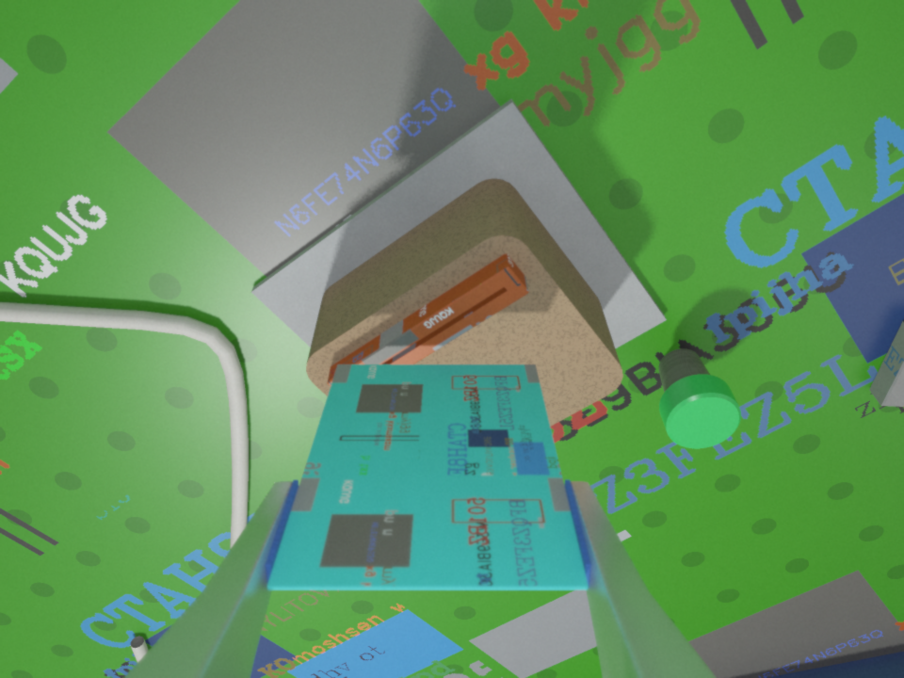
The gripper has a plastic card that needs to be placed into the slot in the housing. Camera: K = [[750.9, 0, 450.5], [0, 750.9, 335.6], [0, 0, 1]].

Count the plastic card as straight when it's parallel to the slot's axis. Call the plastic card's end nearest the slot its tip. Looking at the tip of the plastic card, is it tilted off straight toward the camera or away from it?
Away
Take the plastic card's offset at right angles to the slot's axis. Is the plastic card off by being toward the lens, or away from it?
Away from the lens, 5.0 mm.
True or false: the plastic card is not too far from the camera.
False
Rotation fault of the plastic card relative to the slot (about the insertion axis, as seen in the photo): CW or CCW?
CW
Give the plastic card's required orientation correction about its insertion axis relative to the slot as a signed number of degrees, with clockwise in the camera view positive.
-37.0°
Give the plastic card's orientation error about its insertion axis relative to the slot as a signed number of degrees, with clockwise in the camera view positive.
37.0°
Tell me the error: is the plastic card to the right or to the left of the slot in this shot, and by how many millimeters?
To the right, 3.6 millimeters
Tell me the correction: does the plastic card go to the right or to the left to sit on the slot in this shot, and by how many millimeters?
To the left, 3.6 millimeters
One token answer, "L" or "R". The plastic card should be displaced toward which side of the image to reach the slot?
L
